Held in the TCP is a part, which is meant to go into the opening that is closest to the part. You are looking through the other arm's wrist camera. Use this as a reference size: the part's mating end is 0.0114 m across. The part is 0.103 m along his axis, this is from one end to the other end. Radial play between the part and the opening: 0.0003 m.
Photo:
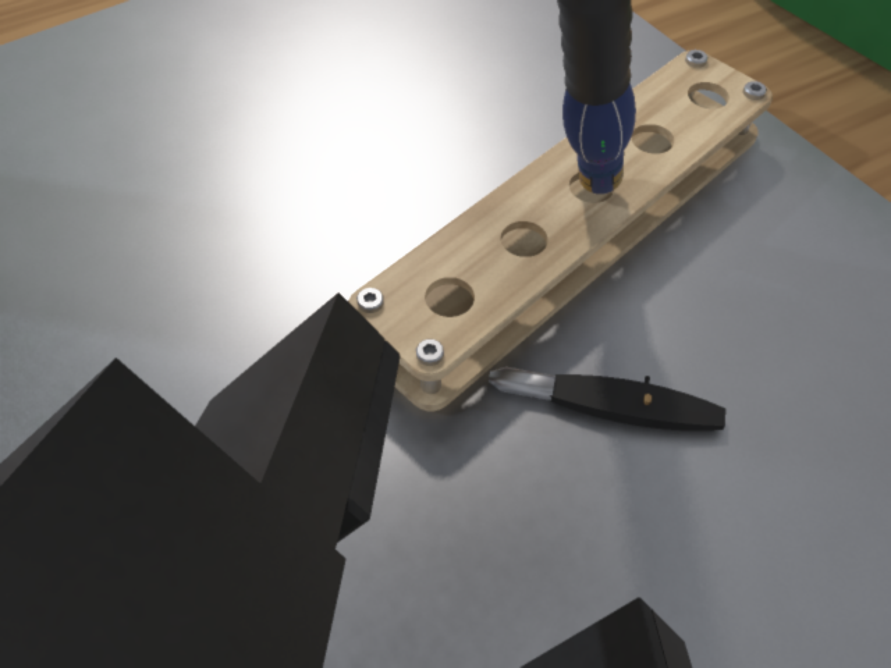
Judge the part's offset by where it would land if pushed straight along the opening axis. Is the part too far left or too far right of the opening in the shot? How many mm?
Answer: Right, 1.8 mm
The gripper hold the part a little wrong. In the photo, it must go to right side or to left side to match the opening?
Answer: Left side
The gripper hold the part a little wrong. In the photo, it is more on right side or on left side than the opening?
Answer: Right side
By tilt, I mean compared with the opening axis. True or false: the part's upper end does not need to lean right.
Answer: false
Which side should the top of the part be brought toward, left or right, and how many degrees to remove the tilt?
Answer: Right, 7°
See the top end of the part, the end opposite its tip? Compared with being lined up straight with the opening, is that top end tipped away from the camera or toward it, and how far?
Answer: Toward the camera, 18 degrees.
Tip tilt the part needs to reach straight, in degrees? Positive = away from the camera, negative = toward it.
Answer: -18°
